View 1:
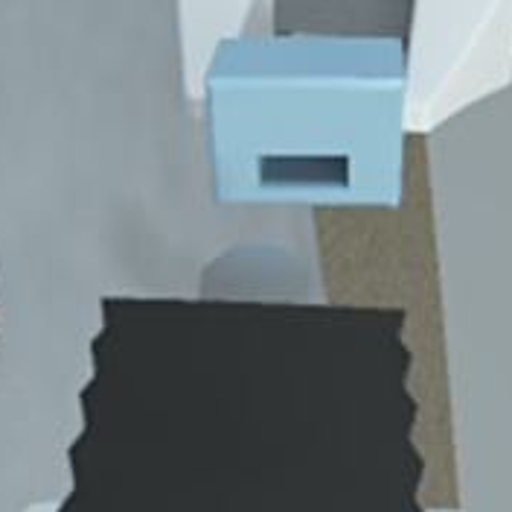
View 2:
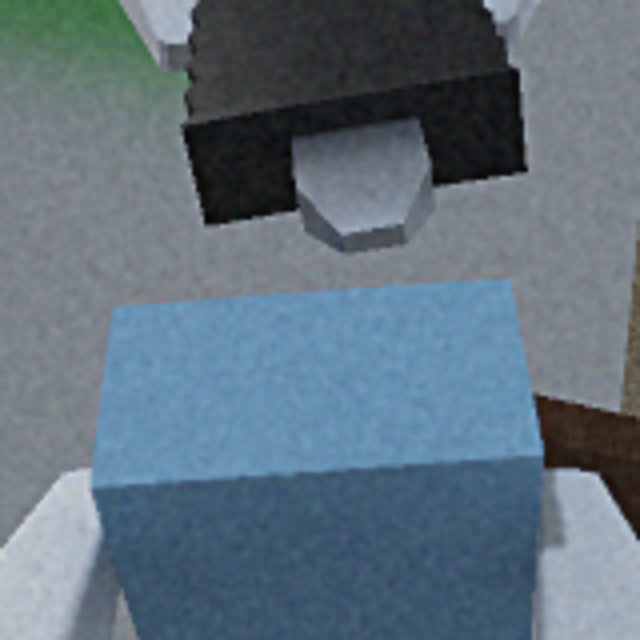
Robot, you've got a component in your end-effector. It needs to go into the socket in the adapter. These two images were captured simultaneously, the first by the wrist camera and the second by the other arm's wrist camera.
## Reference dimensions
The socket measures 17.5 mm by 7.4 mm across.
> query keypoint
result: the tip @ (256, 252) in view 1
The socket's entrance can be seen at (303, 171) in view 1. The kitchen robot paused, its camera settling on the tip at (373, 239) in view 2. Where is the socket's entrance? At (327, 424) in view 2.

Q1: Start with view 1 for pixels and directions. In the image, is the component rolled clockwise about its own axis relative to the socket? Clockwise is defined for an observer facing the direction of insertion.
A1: yes
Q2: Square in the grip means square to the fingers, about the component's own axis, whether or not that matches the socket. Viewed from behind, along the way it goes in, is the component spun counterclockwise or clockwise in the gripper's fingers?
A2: clockwise
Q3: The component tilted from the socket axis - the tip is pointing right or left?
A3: left
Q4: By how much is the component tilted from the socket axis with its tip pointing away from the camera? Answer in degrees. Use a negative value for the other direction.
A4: -4.1
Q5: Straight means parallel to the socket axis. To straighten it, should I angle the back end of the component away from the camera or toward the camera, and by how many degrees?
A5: Toward the camera, 4.1 degrees
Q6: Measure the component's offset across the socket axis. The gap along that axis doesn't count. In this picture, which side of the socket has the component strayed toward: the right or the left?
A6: It has strayed toward the left.
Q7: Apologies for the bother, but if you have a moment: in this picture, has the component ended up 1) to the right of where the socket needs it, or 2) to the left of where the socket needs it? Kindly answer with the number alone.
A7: 2
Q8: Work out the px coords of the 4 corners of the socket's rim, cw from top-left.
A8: (257, 154), (349, 155), (348, 189), (258, 188)
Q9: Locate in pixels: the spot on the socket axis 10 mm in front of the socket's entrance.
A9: (300, 196)
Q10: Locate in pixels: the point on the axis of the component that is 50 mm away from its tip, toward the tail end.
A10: (245, 484)
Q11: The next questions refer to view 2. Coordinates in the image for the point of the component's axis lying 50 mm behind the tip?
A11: (343, 62)
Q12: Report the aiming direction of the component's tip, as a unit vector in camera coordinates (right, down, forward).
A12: [0.15, 0.66, -0.73]
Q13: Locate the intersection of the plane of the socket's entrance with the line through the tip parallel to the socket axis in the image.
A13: (387, 417)
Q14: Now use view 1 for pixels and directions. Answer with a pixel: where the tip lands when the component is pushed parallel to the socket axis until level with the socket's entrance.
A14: (270, 169)
